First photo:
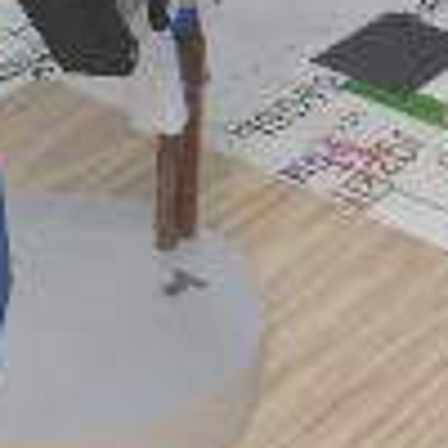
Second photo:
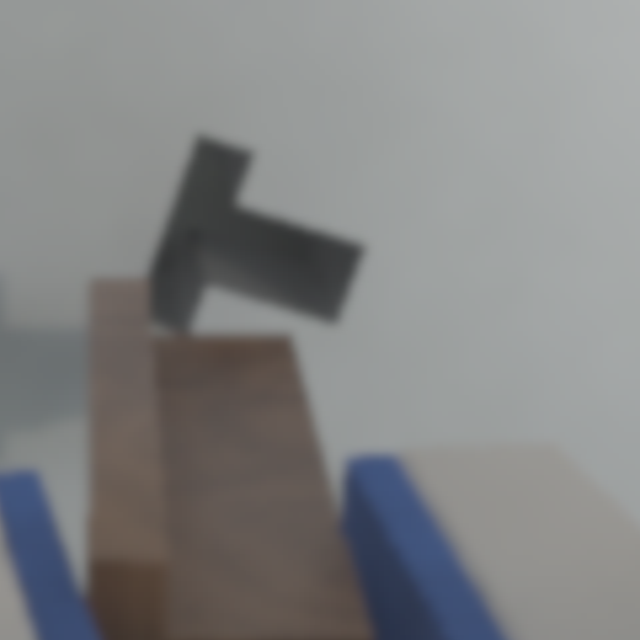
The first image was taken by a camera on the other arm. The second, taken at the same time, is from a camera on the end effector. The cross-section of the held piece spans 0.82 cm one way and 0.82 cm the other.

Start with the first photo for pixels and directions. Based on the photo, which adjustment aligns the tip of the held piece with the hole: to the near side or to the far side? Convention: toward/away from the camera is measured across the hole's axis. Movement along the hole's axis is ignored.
Near side
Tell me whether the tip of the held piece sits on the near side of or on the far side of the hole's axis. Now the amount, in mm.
Far side, 4.3 mm
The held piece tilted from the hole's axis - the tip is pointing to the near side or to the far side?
Near side
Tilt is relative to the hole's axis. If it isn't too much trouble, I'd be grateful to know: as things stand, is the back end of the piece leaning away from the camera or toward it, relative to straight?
Away
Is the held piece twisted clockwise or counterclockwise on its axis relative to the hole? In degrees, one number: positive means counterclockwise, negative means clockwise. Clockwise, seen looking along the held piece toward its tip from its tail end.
19
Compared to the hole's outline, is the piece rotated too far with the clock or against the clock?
against
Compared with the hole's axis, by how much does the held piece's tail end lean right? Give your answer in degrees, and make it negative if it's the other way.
1
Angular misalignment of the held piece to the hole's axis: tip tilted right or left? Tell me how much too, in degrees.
Left, 1 degree
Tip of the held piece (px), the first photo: (170,240)
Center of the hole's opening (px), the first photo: (179,285)
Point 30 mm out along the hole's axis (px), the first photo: (182,159)
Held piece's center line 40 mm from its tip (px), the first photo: (178,64)
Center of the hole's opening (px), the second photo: (257,256)
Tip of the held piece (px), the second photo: (189,374)
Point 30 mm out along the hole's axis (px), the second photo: (324,418)
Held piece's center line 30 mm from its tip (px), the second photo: (212,565)
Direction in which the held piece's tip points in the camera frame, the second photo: [0.14, -0.28, 0.95]
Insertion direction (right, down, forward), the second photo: [0.11, -0.29, 0.95]
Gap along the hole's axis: 8.0 mm
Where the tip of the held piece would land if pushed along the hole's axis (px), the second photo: (178,334)
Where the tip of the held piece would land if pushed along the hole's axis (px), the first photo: (170,272)
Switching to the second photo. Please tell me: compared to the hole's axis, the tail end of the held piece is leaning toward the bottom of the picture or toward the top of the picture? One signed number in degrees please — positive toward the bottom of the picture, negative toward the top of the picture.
-1
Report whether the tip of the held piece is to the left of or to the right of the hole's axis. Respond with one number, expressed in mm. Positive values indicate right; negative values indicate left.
-3.2
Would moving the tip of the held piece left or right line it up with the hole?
Right
